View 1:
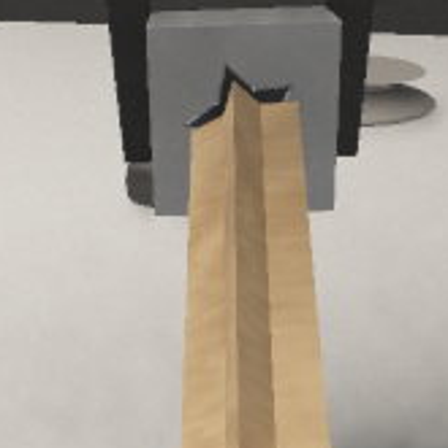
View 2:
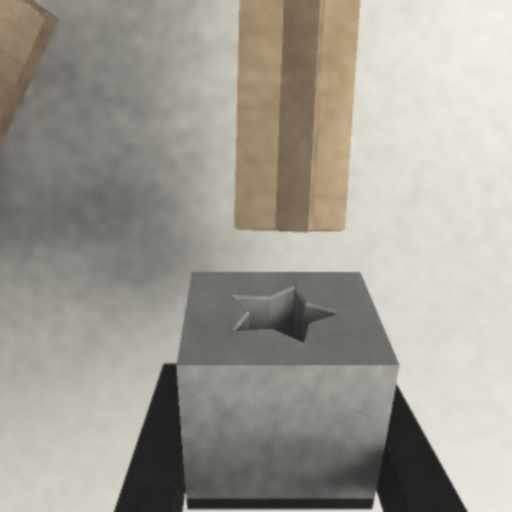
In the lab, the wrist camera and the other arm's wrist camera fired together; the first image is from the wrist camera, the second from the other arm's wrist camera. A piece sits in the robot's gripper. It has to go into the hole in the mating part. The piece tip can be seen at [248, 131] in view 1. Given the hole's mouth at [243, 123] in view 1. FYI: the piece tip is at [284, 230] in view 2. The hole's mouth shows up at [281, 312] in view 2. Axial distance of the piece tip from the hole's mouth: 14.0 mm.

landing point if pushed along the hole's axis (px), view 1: [245, 114]
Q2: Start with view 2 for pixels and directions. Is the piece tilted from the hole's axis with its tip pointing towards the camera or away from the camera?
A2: towards
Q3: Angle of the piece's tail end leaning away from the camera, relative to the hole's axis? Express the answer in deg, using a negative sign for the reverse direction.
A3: +19
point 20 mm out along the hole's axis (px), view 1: [249, 149]
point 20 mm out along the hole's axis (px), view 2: [287, 184]
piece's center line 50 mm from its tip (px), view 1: [255, 354]
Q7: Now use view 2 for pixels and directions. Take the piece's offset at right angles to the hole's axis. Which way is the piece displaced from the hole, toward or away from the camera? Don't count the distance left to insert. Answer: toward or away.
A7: toward
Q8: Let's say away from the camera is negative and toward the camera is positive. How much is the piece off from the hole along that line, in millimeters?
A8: +1 mm
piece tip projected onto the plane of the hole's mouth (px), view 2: [280, 316]
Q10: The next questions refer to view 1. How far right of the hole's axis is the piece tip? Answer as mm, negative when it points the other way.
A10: 0
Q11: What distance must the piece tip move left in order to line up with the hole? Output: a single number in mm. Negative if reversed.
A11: 0
